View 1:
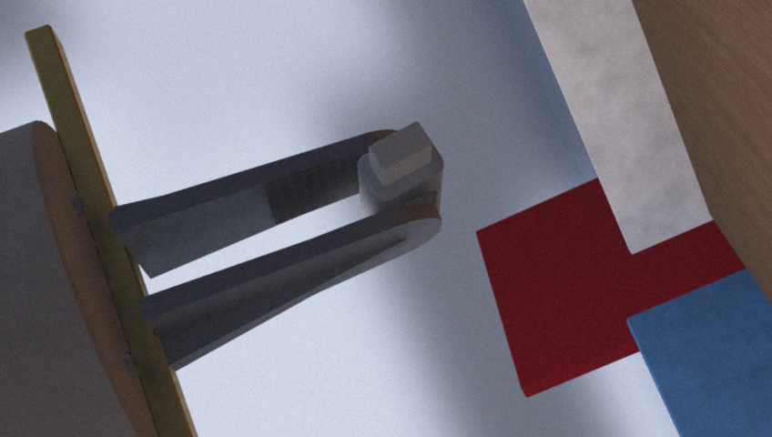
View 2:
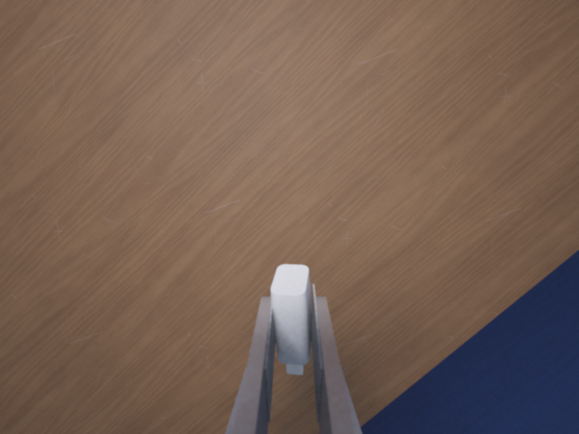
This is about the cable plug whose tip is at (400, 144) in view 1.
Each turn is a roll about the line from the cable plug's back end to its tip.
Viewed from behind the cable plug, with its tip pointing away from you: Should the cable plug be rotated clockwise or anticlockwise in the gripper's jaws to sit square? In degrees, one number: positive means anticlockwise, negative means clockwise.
8

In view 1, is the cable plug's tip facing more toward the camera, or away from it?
Toward
